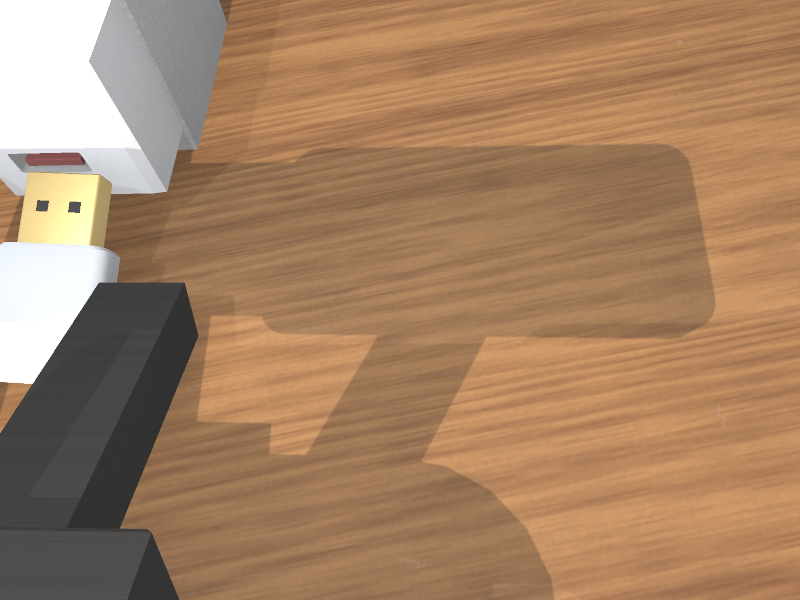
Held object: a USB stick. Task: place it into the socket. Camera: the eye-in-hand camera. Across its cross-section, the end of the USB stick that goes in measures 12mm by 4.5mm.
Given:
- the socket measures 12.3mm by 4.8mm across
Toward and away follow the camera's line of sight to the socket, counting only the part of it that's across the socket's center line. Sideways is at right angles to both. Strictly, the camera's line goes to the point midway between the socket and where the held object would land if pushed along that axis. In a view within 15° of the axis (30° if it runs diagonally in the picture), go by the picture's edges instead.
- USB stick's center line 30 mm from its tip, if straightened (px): (13, 345)
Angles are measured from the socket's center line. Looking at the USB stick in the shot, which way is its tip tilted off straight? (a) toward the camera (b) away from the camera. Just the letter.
a
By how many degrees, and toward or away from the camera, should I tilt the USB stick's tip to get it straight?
17 degrees, away from the camera.
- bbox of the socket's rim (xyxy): [6, 152, 93, 172]
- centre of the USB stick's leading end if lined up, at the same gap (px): (46, 173)
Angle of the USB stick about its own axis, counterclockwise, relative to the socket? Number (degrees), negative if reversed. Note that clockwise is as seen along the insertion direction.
-2
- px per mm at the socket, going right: 7.0
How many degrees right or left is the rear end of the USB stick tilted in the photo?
9° right.
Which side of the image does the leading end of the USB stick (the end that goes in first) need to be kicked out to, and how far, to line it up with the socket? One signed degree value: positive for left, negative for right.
-9°
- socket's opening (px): (50, 162)
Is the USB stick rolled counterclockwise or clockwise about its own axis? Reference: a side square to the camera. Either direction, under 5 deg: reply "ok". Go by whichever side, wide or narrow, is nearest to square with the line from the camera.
counterclockwise
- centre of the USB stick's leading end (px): (71, 177)
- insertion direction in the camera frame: [0.04, -0.88, 0.48]
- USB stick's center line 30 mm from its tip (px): (43, 361)
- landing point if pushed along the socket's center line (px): (74, 166)
